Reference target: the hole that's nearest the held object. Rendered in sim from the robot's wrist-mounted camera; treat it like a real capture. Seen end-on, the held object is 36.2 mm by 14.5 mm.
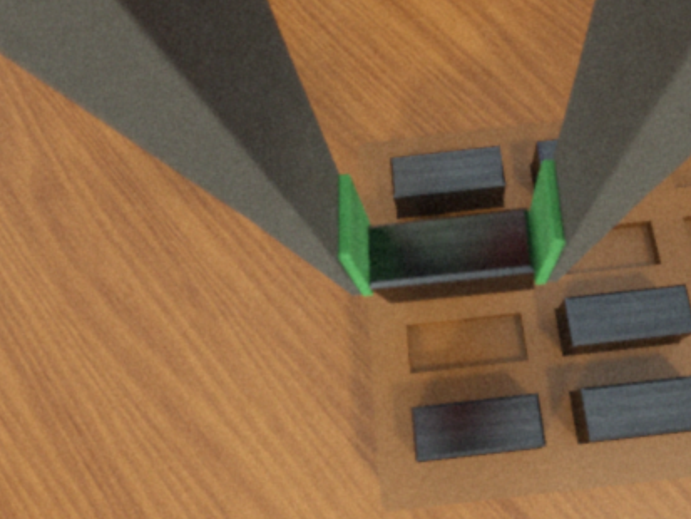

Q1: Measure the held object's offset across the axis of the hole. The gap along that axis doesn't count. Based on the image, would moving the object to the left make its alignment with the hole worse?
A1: Yes

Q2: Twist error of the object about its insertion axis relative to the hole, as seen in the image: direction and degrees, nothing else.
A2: clockwise 3°

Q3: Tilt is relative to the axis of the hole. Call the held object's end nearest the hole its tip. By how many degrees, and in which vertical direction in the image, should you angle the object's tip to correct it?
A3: 5° down

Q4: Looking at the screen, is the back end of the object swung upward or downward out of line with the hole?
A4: downward

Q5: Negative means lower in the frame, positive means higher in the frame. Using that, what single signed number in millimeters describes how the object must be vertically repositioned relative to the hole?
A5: -11.0 mm

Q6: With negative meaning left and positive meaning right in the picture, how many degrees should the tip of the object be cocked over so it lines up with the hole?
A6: -7°

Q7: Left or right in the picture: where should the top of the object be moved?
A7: Right

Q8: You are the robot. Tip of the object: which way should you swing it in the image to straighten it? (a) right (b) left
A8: b
